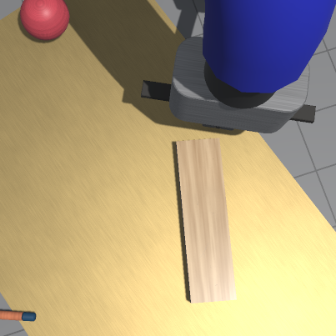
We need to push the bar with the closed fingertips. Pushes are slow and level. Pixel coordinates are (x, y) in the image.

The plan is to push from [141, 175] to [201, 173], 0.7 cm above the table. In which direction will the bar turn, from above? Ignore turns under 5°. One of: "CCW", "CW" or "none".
CW
